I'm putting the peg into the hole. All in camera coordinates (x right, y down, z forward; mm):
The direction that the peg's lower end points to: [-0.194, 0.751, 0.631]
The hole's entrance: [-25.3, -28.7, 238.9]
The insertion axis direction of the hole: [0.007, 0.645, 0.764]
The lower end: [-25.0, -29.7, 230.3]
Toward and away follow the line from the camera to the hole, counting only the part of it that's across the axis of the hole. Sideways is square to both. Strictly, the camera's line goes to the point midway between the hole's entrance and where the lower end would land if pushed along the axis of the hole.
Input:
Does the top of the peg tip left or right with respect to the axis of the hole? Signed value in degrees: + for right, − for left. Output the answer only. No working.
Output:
13
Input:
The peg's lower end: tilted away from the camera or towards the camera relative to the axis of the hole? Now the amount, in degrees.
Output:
8 degrees towards
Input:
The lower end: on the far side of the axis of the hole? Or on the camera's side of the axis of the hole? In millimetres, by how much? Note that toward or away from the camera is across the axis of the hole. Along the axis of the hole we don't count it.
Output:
4.8 mm to the camera's side
